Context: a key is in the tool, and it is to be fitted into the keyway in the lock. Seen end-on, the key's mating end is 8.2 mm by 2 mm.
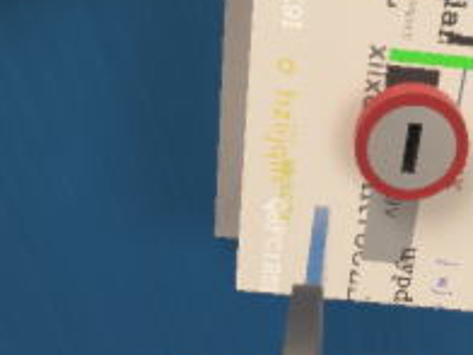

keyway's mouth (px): (411, 148)
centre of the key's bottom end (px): (323, 223)
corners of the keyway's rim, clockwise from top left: (408, 122), (422, 123), (414, 173), (400, 172)
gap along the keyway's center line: 29.8 mm
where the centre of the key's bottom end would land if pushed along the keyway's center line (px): (323, 135)
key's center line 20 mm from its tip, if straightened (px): (322, 301)
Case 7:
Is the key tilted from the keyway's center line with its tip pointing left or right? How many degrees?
3° right
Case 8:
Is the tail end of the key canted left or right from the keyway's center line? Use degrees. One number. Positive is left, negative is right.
3
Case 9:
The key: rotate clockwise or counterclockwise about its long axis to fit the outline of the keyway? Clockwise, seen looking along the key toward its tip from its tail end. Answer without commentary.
clockwise
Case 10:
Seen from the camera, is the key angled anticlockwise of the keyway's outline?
Yes
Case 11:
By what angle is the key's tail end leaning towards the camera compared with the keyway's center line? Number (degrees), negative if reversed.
1
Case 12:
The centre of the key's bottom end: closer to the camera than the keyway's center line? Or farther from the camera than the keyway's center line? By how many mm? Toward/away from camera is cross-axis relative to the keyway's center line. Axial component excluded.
3.6 mm closer
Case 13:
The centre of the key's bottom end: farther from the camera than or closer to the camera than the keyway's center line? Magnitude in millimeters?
3.6 mm closer
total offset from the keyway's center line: 14.3 mm
